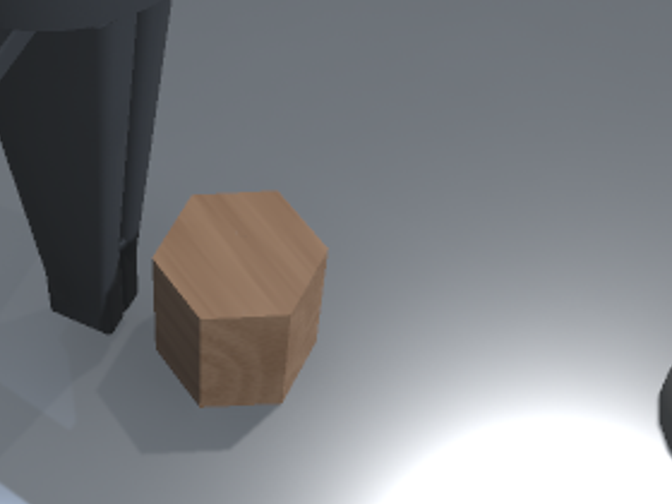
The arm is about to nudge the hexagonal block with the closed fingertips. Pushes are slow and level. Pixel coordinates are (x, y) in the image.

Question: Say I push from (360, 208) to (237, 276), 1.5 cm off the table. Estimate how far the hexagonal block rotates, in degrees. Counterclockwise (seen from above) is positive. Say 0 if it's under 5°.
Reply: 32
